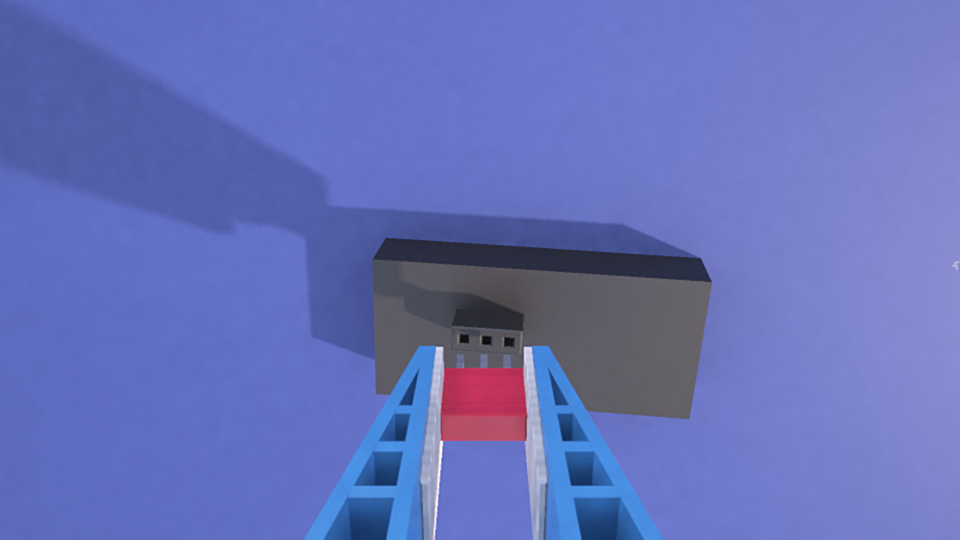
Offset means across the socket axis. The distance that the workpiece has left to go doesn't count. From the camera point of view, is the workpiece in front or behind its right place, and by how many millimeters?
Behind, 1.1 mm

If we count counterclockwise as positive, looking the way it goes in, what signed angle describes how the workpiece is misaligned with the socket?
2°

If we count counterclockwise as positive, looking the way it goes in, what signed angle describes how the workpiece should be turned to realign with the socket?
-2°

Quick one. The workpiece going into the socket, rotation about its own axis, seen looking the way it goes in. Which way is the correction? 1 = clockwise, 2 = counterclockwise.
1

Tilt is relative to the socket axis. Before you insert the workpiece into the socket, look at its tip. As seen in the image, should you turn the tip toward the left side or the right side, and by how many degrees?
The right side, 5 degrees

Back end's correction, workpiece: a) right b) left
b
